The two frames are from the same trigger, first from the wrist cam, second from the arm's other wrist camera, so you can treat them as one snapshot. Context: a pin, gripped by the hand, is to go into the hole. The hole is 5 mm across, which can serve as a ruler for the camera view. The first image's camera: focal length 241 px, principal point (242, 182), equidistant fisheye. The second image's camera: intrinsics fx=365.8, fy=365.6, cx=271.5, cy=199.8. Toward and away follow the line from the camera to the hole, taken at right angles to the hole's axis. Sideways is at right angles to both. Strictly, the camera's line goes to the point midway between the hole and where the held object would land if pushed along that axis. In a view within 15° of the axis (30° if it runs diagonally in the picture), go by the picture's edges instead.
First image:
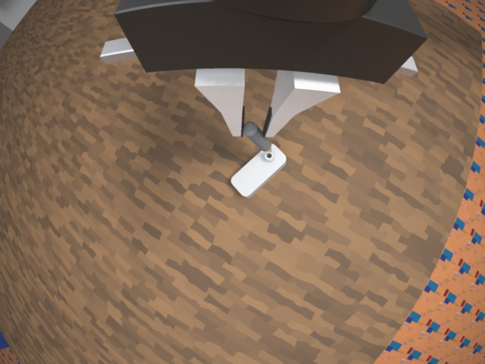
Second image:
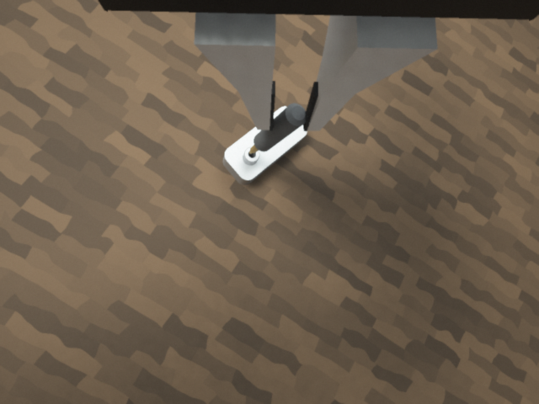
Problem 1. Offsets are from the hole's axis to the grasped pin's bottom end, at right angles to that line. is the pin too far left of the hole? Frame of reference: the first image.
no

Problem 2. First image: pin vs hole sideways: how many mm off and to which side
2.6 mm, right

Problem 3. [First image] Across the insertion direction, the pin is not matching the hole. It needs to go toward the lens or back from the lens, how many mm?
Toward the lens, 1.0 mm.

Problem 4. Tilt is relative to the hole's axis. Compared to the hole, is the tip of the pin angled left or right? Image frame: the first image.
Right.

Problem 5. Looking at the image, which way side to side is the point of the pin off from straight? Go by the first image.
Right
